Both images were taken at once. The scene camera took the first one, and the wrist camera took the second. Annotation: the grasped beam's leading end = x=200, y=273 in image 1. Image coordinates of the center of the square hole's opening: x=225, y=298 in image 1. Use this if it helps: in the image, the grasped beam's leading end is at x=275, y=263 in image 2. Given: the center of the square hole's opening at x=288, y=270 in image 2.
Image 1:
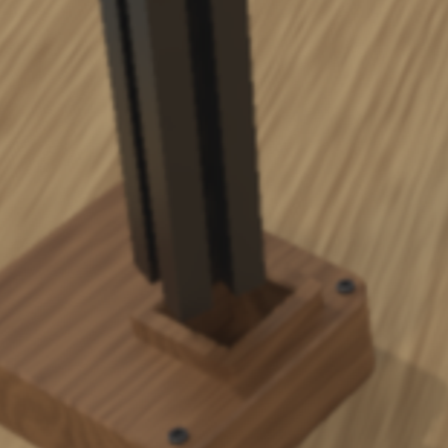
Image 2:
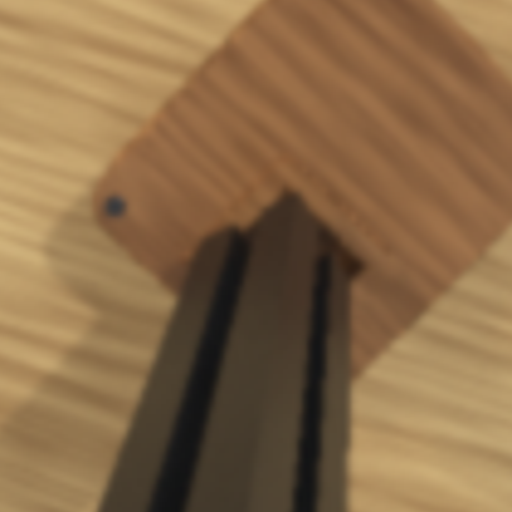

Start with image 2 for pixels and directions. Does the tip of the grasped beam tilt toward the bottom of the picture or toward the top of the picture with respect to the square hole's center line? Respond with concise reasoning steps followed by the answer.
Tip at x=275, y=263
50 mm back along its center line: x=253, y=383
If it were straight, that would be at x=282, y=358
The difference has a component of 25.6 px toward the bottom of the picture
At about 6.83 px/mm, that's 25.6 / 6.83 = 3.7 mm
Its rear end leans asin(3.7 / 50) = 4° that way, so its tip points toward the top of the picture
Answer: up

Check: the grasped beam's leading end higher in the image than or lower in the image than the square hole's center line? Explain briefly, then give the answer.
Tip at x=275, y=263, square hole at x=288, y=270
Gap along the axis ≈ 10.2 mm
Pushed straight in, it lands at x=274, y=248
Its miss has a component of 21.0 px toward the top of the picture
Scale that way ≈ 5.23 px/mm
Offset = 21.0 / 5.23 = 4.0 mm
Answer: higher

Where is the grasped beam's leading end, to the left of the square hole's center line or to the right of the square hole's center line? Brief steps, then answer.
Tip at x=275, y=263, square hole at x=288, y=270
Gap along the axis ≈ 10.2 mm
Pushed straight in, it lands at x=274, y=248
Its miss has a component of 13.6 px left
Scale that way ≈ 5.36 px/mm
Offset = 13.6 / 5.36 = 2.5 mm
Answer: left

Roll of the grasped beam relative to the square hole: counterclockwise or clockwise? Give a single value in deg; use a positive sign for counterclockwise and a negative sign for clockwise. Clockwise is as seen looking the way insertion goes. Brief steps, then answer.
Across its tip, its midline runs from x=227, y=287 to x=325, y=238
Matched to the square hole, that would run from x=237, y=300 to x=315, y=225
So it's rolled about 18° clockwise
Answer: -18
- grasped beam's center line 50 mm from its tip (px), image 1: x=181, y=90
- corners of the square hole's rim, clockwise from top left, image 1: x=156, y=308, x=223, y=253, x=295, y=289, x=228, y=347
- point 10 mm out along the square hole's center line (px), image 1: x=219, y=263
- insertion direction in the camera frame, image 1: [0.03, 0.77, 0.63]
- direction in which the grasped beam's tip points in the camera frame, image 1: [-0.06, 0.73, 0.68]
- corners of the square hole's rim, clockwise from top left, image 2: x=286, y=191, x=366, y=268, x=289, y=345, x=209, y=271
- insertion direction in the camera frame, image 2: [0.02, -0.27, 0.96]
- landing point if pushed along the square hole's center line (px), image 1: x=207, y=309

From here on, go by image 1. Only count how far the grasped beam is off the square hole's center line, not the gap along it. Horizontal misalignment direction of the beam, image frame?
left

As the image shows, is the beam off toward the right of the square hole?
No
